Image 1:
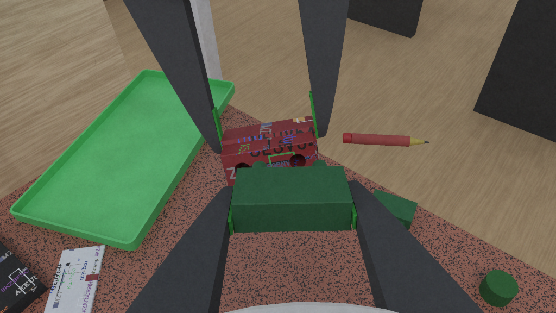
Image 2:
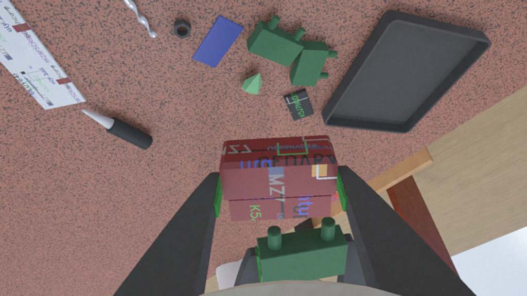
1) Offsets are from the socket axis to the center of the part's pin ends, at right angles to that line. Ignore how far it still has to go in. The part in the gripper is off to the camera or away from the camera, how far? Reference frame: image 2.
To the camera, 2.7 mm.
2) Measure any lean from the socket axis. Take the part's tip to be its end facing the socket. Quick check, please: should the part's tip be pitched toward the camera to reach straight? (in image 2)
No
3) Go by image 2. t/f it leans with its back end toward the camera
false
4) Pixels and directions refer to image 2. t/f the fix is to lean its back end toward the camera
true
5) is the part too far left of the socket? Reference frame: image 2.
no
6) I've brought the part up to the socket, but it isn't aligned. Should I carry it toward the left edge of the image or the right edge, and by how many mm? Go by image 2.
The left edge, 9.4 mm
